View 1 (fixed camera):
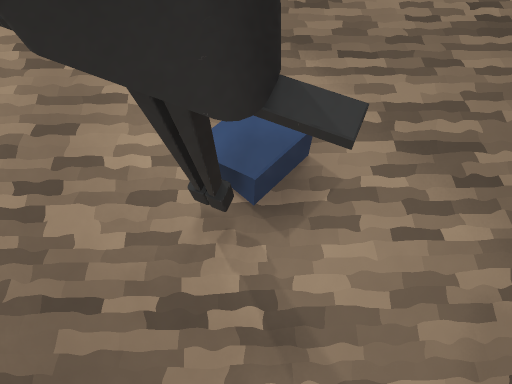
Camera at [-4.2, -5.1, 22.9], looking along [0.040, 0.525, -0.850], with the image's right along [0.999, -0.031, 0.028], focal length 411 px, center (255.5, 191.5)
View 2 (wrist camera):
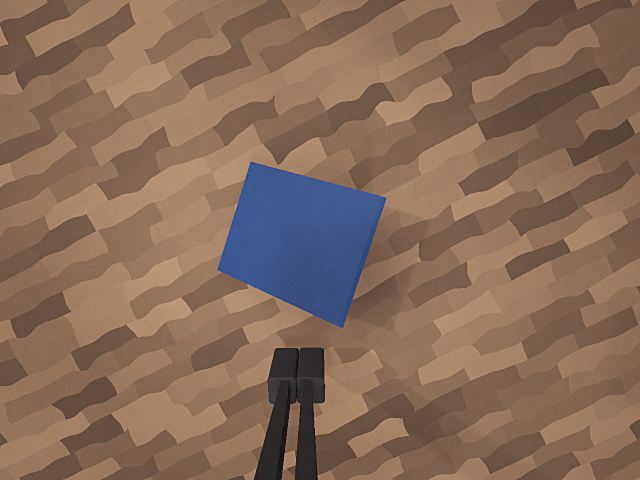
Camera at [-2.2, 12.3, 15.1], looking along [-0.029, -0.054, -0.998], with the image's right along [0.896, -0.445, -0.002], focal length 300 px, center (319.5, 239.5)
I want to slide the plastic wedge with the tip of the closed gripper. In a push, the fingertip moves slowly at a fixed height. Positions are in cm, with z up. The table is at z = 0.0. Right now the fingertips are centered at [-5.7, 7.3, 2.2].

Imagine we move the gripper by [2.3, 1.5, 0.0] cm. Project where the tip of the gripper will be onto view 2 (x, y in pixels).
[331, 305]

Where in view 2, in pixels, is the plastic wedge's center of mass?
[311, 242]

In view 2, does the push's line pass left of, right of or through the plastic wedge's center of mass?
Right of it

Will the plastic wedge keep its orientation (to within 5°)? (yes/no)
no
